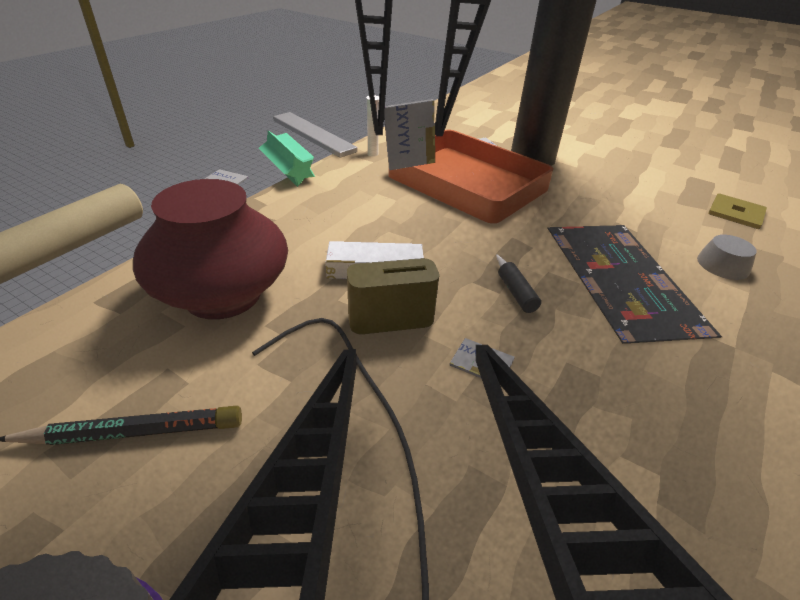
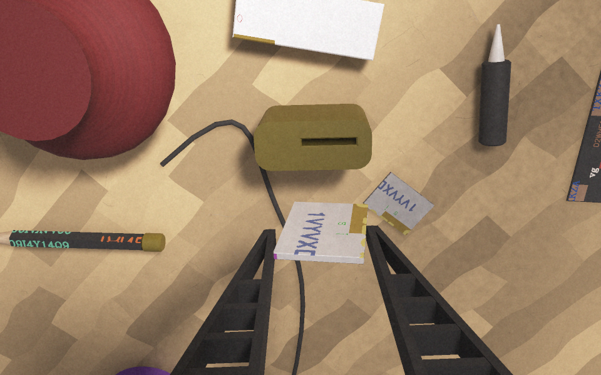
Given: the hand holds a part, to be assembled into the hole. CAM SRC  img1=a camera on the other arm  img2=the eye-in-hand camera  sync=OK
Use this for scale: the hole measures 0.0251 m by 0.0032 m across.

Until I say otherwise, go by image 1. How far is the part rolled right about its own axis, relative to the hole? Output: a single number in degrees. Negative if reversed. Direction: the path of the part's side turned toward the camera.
0

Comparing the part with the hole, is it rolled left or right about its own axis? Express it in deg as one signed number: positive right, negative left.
0

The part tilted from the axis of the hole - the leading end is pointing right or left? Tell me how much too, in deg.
right, 6°

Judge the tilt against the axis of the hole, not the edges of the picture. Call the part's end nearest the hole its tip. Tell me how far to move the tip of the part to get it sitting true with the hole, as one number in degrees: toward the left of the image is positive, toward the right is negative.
6°

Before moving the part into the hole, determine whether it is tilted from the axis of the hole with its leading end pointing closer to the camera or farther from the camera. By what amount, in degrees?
farther, 4°

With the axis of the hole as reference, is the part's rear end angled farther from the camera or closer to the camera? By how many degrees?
closer, 4°

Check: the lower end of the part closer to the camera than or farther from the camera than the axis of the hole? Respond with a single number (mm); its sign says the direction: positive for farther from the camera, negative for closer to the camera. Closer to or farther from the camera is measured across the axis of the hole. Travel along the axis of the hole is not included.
-2.0

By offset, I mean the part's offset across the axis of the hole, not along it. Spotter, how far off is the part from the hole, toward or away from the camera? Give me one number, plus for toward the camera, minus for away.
+2.0 mm

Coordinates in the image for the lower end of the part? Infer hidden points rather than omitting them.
(412, 165)

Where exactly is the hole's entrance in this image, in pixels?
(404, 269)

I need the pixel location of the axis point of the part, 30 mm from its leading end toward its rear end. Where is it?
(408, 107)

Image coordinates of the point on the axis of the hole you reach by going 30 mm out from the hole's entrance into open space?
(407, 226)

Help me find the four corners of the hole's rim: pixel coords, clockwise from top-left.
(383, 269), (424, 266), (425, 269), (384, 272)

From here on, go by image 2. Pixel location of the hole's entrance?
(328, 142)

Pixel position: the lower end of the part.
(331, 205)

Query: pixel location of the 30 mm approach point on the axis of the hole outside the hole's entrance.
(329, 163)

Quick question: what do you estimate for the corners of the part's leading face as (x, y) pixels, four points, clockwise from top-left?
(294, 201), (368, 203), (368, 209), (294, 207)

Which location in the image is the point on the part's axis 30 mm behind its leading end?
(318, 254)

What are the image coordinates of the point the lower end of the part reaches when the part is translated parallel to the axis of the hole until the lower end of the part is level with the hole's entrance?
(329, 146)

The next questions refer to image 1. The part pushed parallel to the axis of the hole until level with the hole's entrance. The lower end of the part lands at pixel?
(405, 271)
